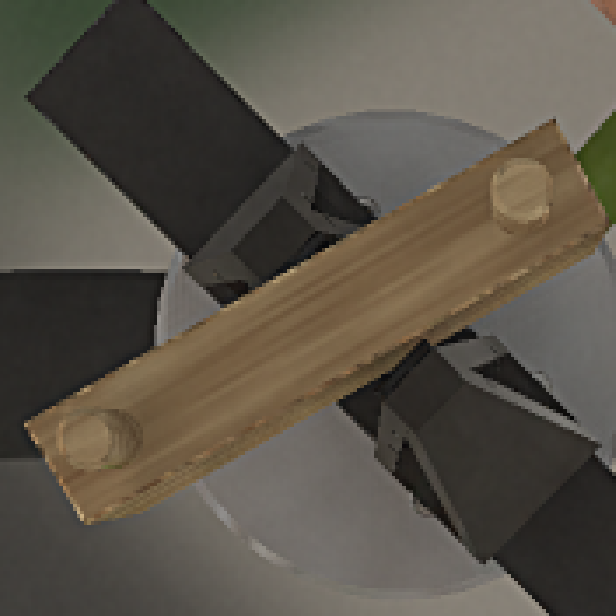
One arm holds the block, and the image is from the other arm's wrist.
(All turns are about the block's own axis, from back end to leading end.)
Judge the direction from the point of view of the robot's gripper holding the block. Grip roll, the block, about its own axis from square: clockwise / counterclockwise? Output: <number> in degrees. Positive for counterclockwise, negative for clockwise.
16
